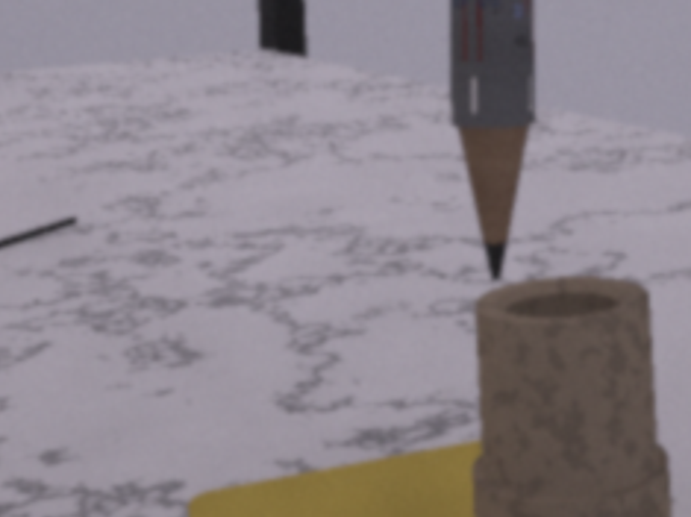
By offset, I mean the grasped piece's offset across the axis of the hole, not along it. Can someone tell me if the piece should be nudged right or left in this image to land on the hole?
It should be nudged right.
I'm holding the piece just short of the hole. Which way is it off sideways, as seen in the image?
Left.
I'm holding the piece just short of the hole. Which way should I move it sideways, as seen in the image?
Right.
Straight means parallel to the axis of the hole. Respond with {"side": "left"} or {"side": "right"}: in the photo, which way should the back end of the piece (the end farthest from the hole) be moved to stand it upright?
{"side": "left"}
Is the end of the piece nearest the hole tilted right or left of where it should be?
left
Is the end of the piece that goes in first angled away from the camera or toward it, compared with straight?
toward
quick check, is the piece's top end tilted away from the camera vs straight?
yes
